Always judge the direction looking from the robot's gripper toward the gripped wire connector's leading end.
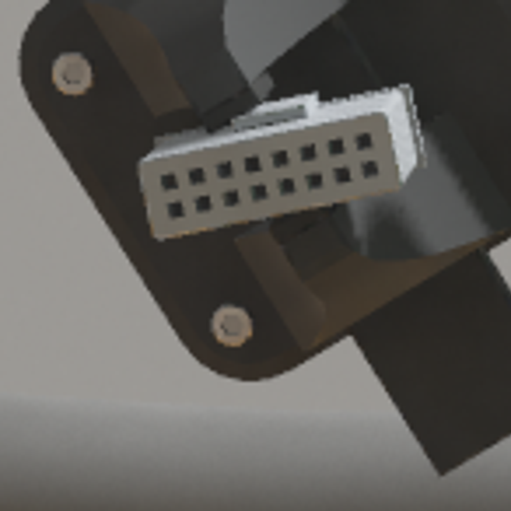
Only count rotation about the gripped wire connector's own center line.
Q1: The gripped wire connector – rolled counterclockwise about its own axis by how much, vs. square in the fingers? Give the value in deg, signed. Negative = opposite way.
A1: 19
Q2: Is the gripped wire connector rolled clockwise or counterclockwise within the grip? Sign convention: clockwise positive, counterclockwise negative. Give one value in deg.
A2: -19
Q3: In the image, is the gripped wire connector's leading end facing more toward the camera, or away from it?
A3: Toward
